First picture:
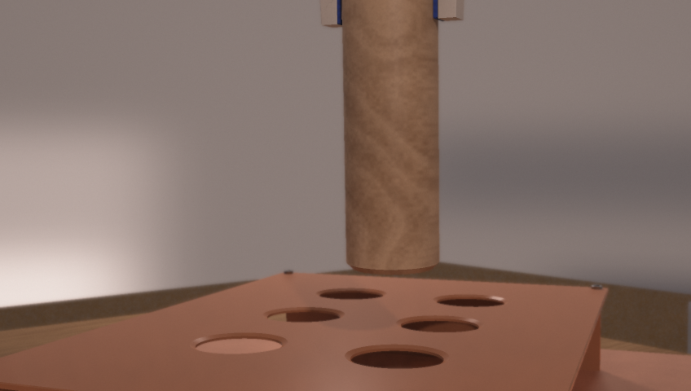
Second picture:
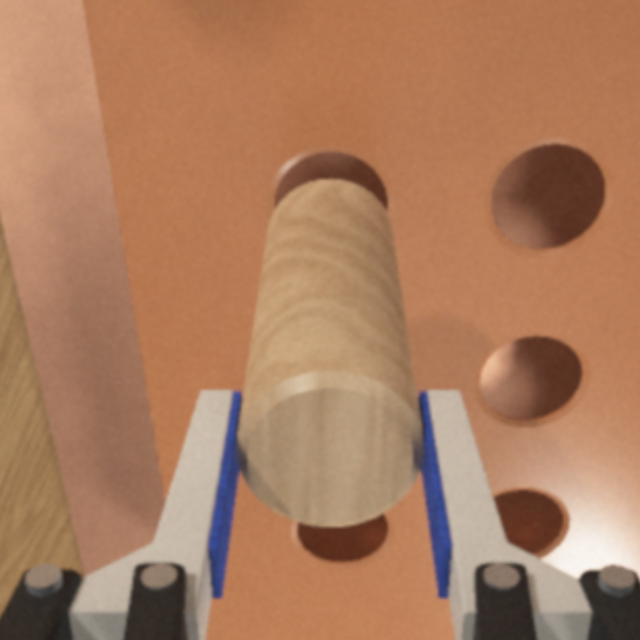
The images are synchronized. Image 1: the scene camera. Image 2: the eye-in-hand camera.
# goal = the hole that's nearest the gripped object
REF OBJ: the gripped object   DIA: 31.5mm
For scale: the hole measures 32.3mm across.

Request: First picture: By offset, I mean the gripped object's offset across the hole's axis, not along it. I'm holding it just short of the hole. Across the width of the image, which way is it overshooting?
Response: To the left.

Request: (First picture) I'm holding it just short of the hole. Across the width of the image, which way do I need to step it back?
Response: To the right.

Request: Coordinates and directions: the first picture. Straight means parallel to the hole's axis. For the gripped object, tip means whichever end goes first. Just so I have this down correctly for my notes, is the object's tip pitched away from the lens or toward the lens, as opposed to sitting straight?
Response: Away

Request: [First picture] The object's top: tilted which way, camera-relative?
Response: Toward the camera.

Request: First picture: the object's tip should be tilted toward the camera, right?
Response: yes

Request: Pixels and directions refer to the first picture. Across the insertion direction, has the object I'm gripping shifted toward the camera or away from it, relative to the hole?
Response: It has shifted toward the camera.

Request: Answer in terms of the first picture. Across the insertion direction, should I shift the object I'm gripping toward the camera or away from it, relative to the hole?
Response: I should shift it away from the camera.
